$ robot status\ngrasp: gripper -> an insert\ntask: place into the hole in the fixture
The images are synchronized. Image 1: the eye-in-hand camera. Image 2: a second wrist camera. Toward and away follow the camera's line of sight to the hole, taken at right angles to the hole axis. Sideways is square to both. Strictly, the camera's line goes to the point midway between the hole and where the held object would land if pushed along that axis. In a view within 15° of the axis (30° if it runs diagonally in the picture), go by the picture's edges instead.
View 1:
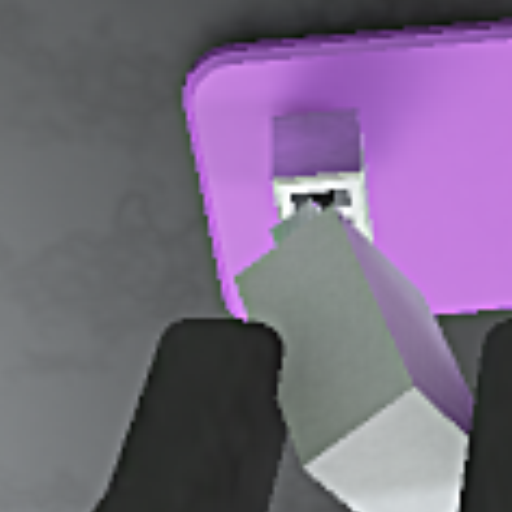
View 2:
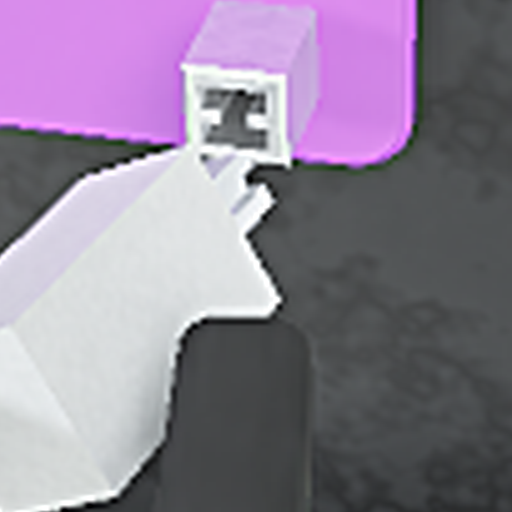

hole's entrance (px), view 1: (323, 214)
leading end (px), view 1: (306, 228)
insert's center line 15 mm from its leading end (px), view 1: (355, 345)
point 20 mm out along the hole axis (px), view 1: (332, 372)
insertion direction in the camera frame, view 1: [-0.18, -0.65, 0.74]
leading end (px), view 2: (235, 182)
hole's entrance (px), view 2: (233, 118)
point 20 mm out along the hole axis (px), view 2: (150, 286)
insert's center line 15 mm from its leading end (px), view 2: (126, 298)
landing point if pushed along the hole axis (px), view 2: (252, 146)
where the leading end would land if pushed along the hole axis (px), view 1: (305, 195)

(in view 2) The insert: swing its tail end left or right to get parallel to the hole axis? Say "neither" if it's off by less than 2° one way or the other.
right

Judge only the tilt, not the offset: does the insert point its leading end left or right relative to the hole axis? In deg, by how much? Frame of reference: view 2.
11° right

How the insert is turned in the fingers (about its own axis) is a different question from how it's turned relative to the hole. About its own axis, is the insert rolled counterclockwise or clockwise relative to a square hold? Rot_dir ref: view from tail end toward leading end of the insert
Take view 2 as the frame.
counterclockwise

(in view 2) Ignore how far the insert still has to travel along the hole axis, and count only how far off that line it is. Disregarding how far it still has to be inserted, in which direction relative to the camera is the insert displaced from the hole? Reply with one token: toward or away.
away

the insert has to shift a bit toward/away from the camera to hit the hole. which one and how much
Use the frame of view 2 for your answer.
toward, 1 mm

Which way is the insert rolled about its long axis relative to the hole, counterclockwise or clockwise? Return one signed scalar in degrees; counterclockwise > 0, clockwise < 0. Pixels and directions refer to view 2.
30

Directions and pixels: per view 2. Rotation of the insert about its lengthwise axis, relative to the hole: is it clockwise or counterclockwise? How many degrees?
30° counterclockwise
